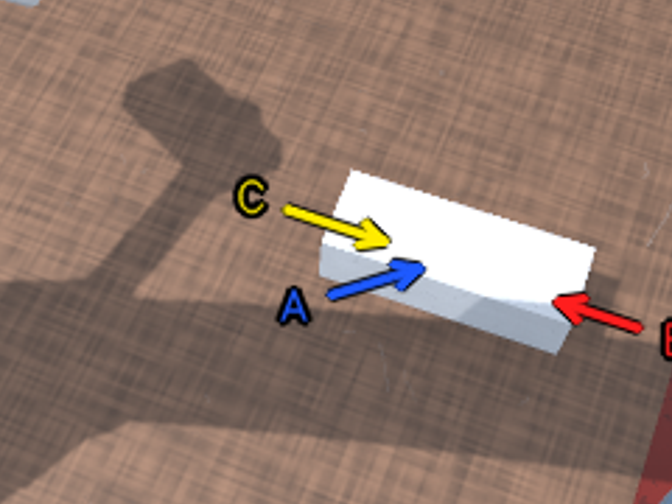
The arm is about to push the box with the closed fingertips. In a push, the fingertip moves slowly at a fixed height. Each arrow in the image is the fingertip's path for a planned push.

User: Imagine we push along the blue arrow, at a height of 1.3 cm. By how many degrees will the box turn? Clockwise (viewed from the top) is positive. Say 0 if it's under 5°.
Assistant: 20
